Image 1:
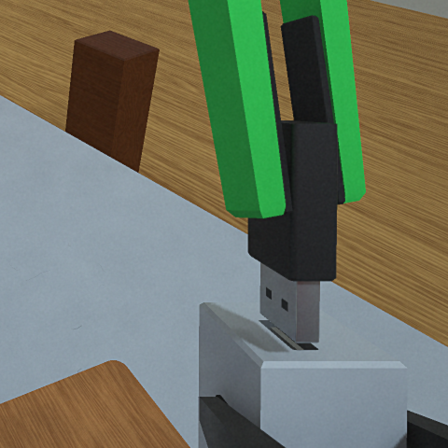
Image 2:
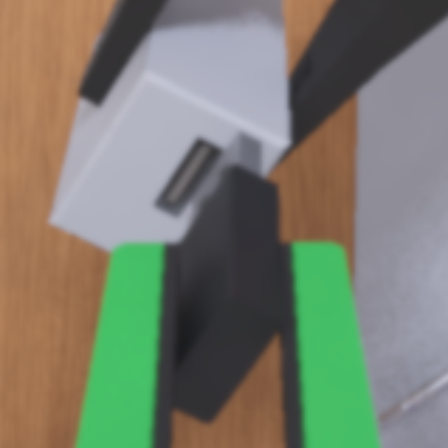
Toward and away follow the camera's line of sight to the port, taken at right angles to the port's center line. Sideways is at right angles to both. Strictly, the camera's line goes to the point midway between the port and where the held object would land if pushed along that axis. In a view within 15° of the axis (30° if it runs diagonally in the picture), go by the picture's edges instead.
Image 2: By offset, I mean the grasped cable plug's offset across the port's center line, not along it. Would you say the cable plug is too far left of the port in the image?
No
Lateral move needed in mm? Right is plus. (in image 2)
-6 mm
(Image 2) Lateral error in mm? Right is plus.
6 mm
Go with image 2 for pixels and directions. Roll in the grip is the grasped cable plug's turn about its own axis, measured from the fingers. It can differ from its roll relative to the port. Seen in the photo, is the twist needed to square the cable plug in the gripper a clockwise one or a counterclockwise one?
It's a counterclockwise twist.
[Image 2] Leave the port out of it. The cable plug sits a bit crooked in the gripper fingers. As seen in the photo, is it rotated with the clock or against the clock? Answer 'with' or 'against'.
with
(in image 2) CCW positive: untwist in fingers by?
+30°
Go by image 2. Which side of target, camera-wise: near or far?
Near.
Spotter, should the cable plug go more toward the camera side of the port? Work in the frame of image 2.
No
